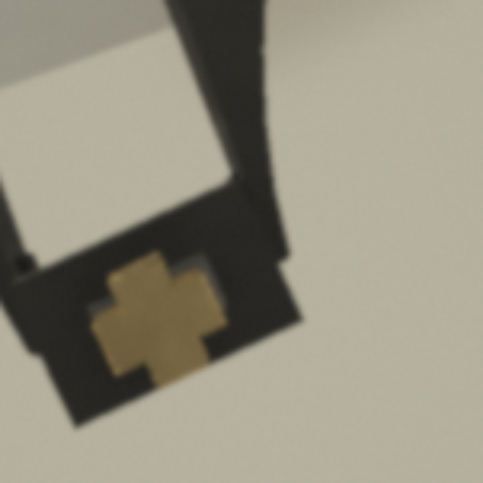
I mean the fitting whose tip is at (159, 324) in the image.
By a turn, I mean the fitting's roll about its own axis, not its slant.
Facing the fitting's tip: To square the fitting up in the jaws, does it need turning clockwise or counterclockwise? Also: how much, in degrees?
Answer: 4° clockwise
